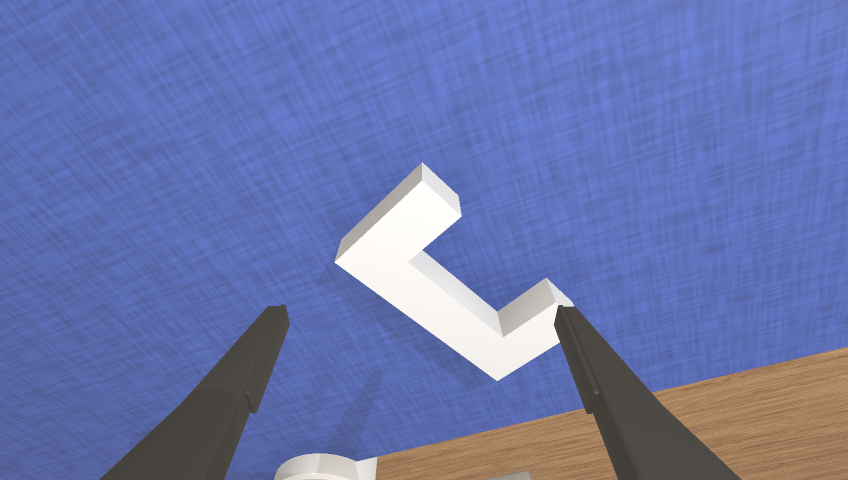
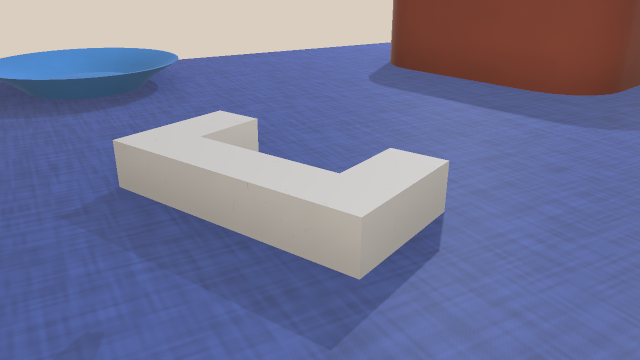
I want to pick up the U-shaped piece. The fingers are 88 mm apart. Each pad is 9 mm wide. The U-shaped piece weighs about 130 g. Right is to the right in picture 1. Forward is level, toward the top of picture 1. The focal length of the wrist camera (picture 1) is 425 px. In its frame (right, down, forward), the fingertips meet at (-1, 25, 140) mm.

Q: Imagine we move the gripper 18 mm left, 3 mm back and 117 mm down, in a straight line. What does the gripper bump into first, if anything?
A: The table

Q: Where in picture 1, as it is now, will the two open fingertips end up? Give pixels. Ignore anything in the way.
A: (313, 177) and (468, 177)

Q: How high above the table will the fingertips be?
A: -10 mm

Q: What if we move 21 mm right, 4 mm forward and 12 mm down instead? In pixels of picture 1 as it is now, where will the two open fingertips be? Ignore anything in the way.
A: (356, 281) and (609, 281)

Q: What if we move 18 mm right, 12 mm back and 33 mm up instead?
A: (330, 426) and (645, 427)

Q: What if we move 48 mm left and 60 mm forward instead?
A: (59, 135) and (407, 136)

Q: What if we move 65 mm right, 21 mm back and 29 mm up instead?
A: (491, 433) and (787, 433)

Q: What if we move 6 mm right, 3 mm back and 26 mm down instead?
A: (322, 273) and (552, 274)

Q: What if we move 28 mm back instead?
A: (301, 372) and (542, 373)

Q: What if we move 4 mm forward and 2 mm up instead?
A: (284, 310) and (559, 311)

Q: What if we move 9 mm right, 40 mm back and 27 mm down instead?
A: (342, 341) and (545, 341)
